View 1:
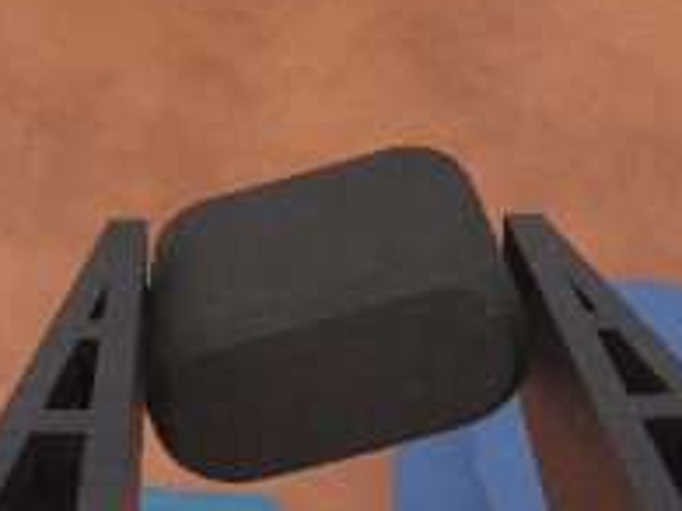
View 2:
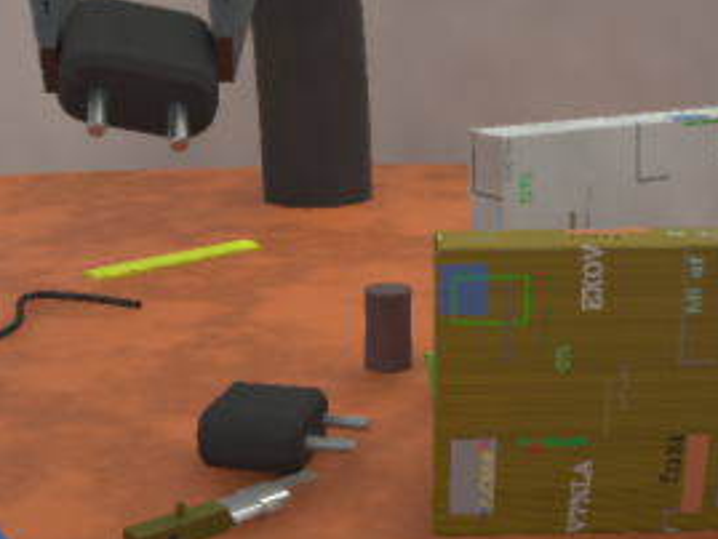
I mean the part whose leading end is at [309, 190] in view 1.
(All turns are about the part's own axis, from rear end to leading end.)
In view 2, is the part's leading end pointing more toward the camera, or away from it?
Toward
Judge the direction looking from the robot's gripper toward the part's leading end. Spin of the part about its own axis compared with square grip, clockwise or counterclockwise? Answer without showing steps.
Counterclockwise
